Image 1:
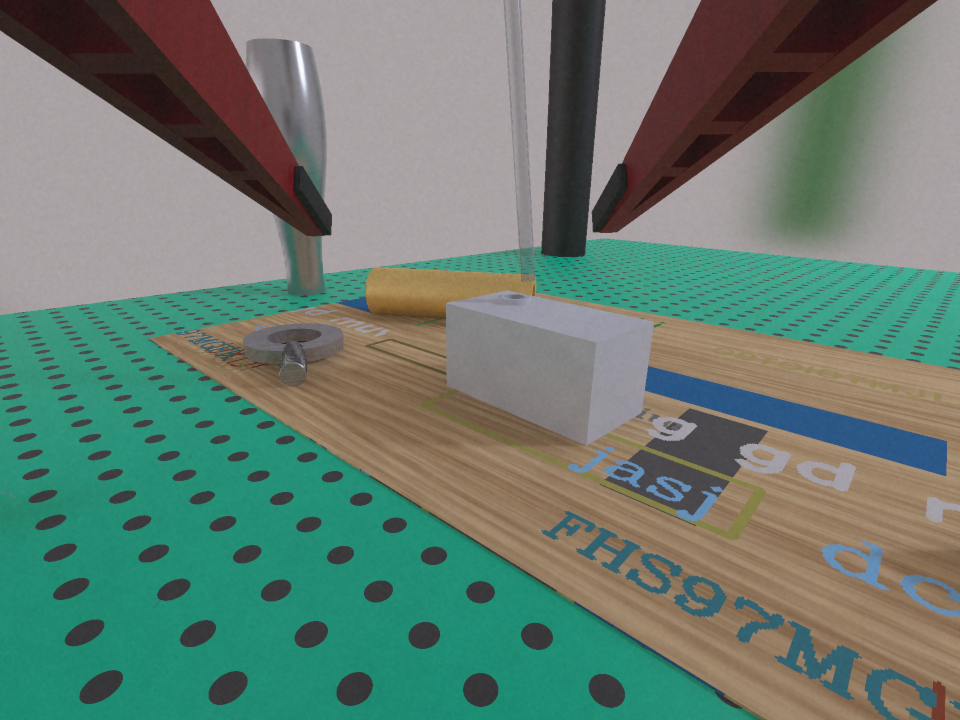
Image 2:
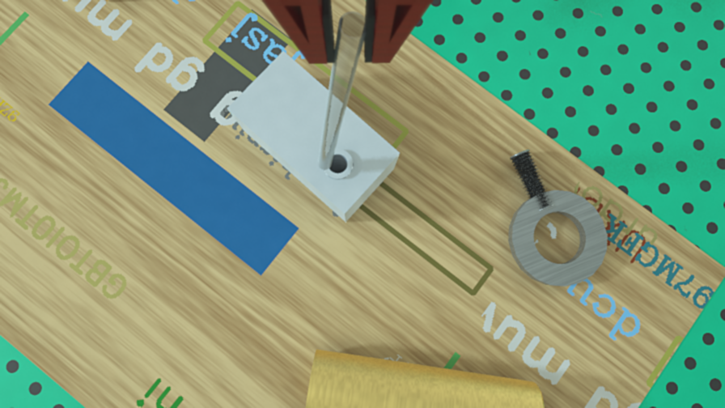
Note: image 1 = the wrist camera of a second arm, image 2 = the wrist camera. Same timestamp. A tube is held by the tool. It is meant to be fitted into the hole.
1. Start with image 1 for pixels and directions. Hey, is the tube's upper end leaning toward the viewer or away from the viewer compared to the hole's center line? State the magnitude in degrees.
toward, 1 degree
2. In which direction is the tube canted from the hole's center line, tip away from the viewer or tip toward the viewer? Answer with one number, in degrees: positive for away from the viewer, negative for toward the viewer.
1
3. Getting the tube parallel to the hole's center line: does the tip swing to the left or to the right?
left
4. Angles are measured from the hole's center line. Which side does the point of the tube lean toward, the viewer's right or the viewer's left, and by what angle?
The viewer's right, 6°
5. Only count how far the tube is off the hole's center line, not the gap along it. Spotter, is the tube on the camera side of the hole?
No
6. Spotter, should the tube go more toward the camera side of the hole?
Yes
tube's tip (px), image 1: (528, 280)
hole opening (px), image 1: (514, 296)
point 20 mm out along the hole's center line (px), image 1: (516, 240)
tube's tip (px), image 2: (324, 163)
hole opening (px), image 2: (337, 163)
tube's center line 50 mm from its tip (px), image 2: (332, 122)
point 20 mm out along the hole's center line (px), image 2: (336, 151)
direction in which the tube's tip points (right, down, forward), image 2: [-0.13, 0.16, 0.98]
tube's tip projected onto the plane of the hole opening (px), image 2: (325, 166)
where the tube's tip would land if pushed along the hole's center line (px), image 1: (527, 296)
